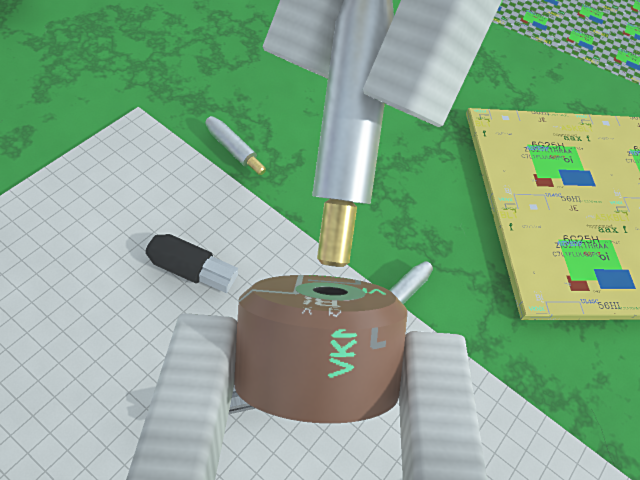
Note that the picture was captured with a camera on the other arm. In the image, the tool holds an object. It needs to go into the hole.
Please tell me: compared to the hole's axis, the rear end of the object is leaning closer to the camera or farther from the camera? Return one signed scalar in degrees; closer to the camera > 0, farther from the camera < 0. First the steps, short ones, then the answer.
Leading end at x=332, y=265
30 mm back along its center line: x=357, y=85
If it were straight, that would be at x=346, y=81
The difference has a component of 1.9 px farther from the camera
At about 0.62 px/mm, that's 1.9 / 0.62 = 3.1 mm
Its rear end leans asin(3.1 / 30) = 6° that way, so its leading end points closer to the camera
Answer: -6

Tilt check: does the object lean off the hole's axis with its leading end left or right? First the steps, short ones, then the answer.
Leading end at x=332, y=265
30 mm back along its center line: x=357, y=85
If it were straight, that would be at x=346, y=81
The difference has a component of 10.8 px right
At about 6.18 px/mm, that's 10.8 / 6.18 = 1.7 mm
Its rear end leans asin(1.7 / 30) = 3° that way, so its leading end points left
Answer: Left
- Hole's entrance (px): x=330, y=291
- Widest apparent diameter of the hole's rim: 35 px
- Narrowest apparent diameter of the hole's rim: 9 px
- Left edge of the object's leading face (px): x=321, y=263
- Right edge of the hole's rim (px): x=348, y=292
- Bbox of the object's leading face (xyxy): [321, 263, 343, 267]
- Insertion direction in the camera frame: [-0.07, 0.98, 0.17]
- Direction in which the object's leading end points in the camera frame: [-0.13, 0.99, 0.06]
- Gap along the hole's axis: 4.5 mm
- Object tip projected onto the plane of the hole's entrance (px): x=330, y=291
